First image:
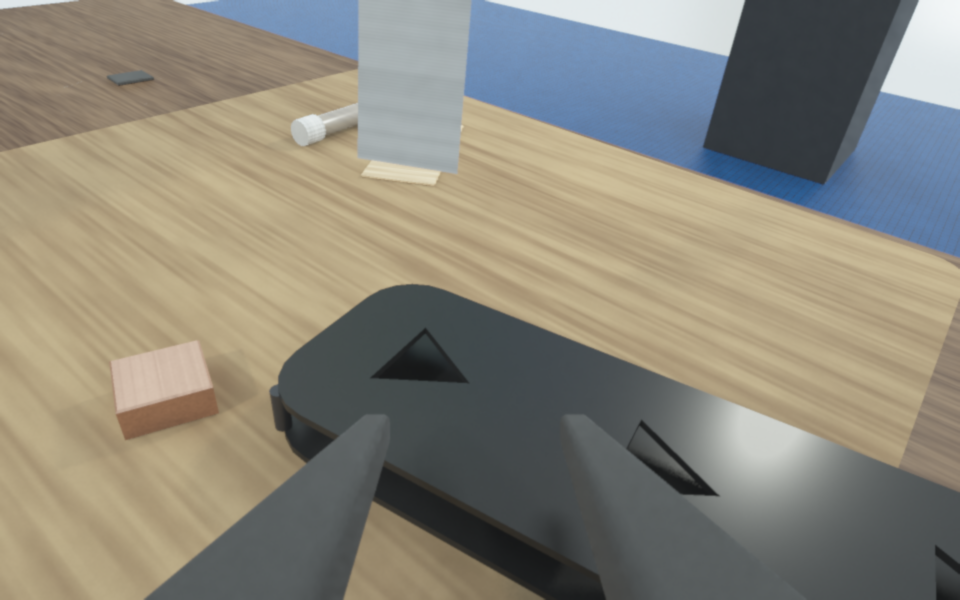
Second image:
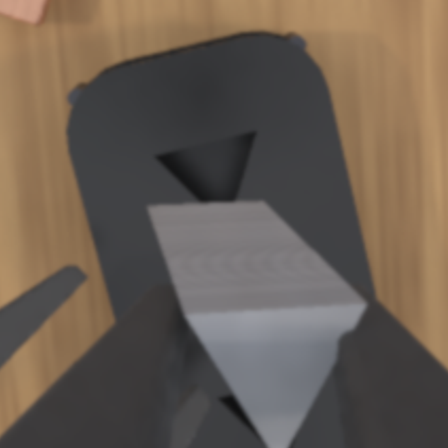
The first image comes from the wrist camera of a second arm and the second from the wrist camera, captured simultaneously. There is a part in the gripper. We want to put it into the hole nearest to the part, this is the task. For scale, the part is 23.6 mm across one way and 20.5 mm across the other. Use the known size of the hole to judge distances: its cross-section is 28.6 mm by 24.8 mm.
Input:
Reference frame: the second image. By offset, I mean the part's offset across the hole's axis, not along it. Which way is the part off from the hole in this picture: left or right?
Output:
left
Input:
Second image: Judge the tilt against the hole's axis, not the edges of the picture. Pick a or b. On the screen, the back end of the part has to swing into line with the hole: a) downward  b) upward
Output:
a
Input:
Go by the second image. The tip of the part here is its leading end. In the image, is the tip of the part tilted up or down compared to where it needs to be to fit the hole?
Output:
down
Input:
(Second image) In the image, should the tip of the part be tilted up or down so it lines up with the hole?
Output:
up
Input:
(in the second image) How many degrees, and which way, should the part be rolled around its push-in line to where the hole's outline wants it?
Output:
13° counterclockwise.
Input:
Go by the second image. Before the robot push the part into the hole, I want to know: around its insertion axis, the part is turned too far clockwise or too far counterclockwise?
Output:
Too far clockwise
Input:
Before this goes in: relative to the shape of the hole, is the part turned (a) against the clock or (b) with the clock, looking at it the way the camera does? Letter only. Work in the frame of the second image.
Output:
b
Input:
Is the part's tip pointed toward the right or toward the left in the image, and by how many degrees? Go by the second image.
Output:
Toward the left, 6°
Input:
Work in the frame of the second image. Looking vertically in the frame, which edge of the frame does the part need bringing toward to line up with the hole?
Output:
The bottom edge
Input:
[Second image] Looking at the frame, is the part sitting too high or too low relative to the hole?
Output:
Too high
